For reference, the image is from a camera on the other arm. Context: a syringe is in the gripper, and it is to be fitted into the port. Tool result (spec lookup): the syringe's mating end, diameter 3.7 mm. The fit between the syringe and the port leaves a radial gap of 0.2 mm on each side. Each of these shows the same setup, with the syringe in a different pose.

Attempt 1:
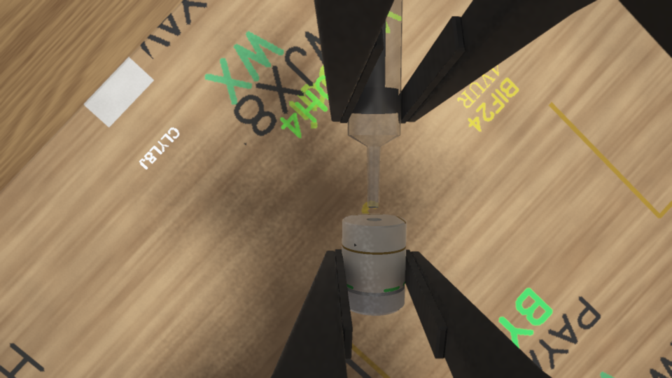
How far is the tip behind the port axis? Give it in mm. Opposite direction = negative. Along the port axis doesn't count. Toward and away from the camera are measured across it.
1.2

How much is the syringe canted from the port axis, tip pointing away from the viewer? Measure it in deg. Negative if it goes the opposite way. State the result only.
-2

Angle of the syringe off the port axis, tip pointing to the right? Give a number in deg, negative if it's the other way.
0

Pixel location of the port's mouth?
[374, 219]

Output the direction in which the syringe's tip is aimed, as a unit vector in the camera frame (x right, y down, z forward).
[0.00, 0.99, 0.10]

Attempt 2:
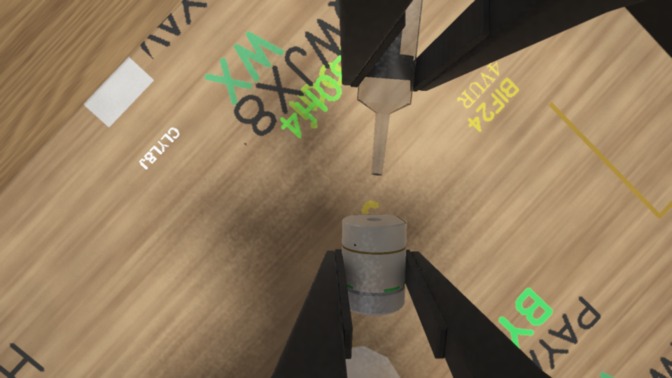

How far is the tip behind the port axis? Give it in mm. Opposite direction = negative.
2.4

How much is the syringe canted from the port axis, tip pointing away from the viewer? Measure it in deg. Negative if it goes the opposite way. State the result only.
6

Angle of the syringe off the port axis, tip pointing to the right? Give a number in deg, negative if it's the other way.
-5

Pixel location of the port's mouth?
[374, 219]

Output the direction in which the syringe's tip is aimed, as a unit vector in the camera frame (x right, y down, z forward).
[-0.07, 0.97, 0.25]

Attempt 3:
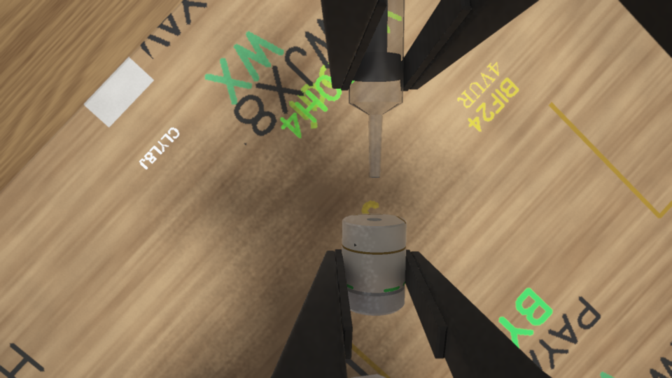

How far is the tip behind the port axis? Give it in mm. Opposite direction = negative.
-0.1

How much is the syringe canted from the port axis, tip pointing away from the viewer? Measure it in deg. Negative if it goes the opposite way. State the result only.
0

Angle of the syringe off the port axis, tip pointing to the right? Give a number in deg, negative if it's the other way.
0

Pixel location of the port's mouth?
[374, 219]

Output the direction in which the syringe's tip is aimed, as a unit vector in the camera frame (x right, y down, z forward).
[0.00, 0.99, 0.14]

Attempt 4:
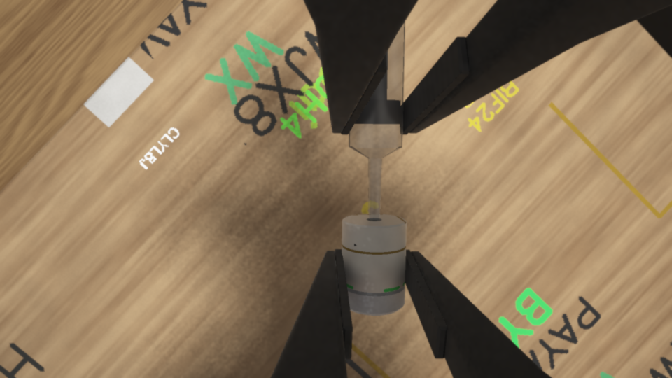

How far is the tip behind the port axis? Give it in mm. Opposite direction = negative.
0.0

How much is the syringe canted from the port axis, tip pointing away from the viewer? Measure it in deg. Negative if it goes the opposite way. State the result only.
0

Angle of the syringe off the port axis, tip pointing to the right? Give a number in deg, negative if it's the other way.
0

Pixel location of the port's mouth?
[374, 219]

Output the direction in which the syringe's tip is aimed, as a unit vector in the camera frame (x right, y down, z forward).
[0.00, 0.99, 0.14]

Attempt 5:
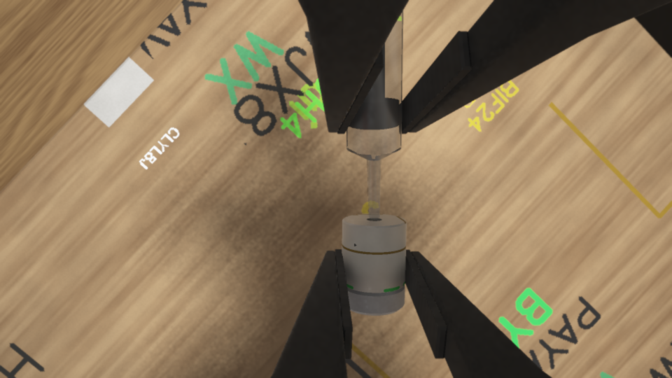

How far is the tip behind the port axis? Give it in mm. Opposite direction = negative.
1.0

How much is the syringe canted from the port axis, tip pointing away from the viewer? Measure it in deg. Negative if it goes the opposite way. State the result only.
11

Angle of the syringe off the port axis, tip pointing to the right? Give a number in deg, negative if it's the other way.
1

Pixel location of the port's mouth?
[374, 219]

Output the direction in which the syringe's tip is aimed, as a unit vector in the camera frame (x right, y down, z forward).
[0.03, 0.94, 0.33]

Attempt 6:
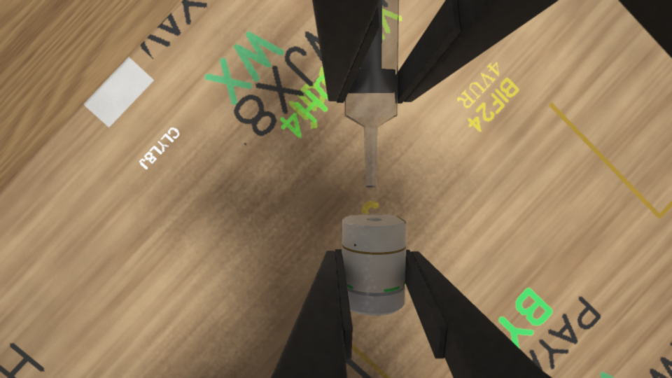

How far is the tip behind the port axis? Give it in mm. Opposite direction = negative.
4.7

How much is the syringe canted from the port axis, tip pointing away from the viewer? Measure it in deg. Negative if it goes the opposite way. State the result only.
4

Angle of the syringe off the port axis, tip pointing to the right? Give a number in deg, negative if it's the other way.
1

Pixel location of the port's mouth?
[374, 219]

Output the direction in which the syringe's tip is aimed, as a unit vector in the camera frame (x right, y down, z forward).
[0.01, 0.98, 0.20]

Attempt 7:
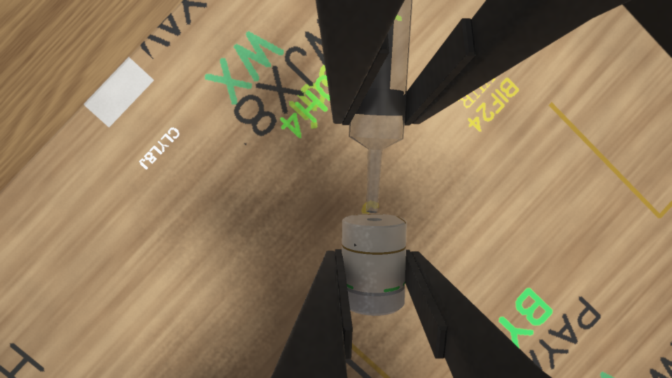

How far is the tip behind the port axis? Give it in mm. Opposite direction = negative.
-2.6

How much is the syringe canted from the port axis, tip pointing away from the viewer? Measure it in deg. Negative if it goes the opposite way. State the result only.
-1

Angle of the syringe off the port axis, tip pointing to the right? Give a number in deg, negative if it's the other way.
-2

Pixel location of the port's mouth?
[374, 219]

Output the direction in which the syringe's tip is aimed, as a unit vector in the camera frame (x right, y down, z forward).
[-0.05, 0.99, 0.13]

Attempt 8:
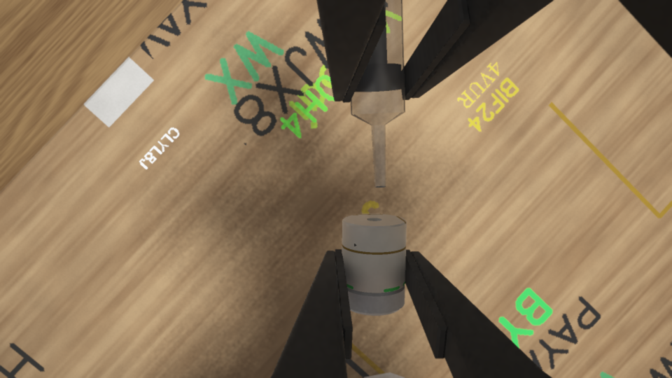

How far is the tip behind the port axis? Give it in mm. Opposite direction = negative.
0.4

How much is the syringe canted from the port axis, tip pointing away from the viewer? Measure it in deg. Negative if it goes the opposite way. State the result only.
1

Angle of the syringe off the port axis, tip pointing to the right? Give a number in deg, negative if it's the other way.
3

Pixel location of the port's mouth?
[374, 219]

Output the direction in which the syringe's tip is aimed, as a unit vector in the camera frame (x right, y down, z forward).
[0.05, 0.99, 0.15]
